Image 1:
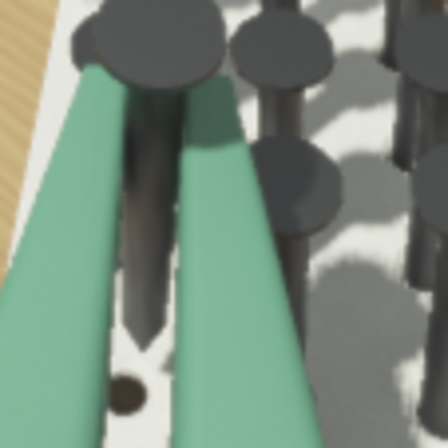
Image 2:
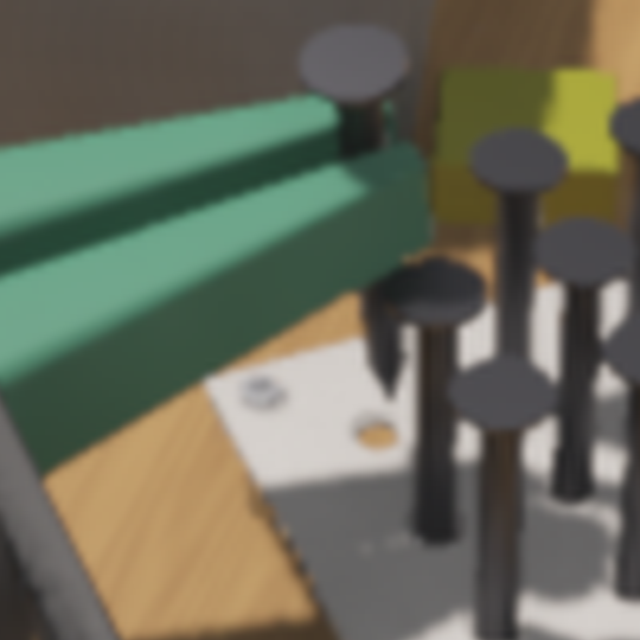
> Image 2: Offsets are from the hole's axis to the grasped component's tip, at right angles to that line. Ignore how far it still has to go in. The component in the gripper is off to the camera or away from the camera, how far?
To the camera, 2.0 mm.
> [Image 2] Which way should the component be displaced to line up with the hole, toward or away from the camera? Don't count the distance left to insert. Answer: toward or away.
away
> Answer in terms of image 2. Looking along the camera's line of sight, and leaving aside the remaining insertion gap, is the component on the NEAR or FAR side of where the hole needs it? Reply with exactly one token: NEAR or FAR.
NEAR
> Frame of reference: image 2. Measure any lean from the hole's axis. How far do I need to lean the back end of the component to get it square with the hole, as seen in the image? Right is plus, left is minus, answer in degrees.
4°
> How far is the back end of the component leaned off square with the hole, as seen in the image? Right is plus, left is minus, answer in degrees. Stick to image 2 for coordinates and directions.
-4°
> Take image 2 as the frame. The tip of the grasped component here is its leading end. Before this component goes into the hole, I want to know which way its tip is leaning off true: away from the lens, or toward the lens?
Away from the lens
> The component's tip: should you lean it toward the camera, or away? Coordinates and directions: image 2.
toward
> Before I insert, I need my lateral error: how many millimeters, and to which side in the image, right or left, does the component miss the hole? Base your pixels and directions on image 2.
1.6 mm, right
